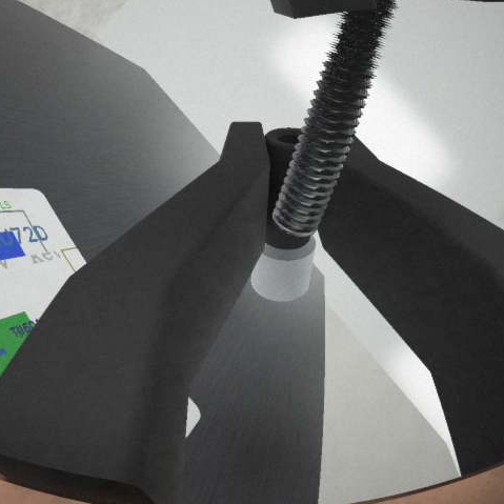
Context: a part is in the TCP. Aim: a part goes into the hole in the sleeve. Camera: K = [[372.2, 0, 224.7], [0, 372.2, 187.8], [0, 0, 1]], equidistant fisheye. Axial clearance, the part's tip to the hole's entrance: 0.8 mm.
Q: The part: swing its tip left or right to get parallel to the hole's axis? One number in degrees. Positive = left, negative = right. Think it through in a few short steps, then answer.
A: Tip at x=294, y=223
20 mm back along its center line: x=350, y=64
If it were straight, that would be at x=307, y=56
The difference has a component of 44.3 px right
At about 9.73 px/mm, that's 44.3 / 9.73 = 4.6 mm
Its tail end leans asin(4.6 / 20) = 13° that way, so its tip points left
So: -13

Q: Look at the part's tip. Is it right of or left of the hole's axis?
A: right

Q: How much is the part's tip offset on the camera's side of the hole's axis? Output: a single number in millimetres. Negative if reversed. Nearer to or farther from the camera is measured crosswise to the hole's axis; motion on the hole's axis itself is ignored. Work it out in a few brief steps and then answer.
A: Tip at x=294, y=223, hole at x=293, y=136
Gap along the axis ≈ 0.8 mm
Pushed straight in, it lands at x=293, y=228
Its miss has a component of 86.5 px toward the camera
Scale that way ≈ 2.7 px/mm
Offset = 86.5 / 2.7 = 32.0 mm
So: 32.0

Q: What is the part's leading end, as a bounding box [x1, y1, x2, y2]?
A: [271, 209, 316, 237]

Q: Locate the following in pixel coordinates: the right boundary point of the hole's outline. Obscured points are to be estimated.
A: x=309, y=137

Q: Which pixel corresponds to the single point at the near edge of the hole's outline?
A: x=292, y=142

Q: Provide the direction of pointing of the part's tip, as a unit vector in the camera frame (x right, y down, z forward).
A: [-0.22, 0.85, 0.48]

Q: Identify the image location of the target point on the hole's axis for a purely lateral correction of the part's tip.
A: x=293, y=133
